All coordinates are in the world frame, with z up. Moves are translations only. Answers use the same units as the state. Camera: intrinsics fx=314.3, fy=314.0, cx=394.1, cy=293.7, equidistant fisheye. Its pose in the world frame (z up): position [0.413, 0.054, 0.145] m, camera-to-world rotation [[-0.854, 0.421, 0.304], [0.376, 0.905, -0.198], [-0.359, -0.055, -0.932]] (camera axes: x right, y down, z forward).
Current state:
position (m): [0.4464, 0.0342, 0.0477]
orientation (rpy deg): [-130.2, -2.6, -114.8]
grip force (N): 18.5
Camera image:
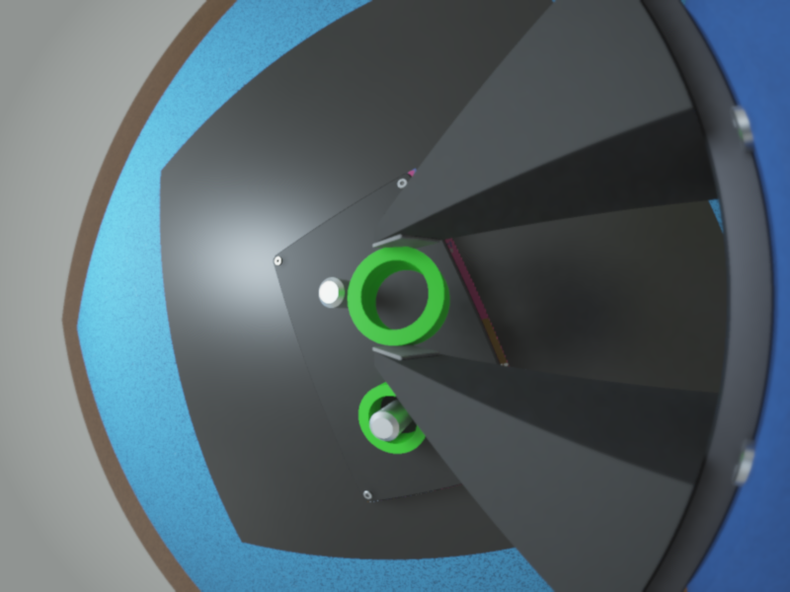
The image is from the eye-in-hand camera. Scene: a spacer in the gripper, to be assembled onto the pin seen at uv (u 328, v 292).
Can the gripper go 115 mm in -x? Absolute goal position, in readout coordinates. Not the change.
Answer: [0.3314, 0.0342, 0.0477]
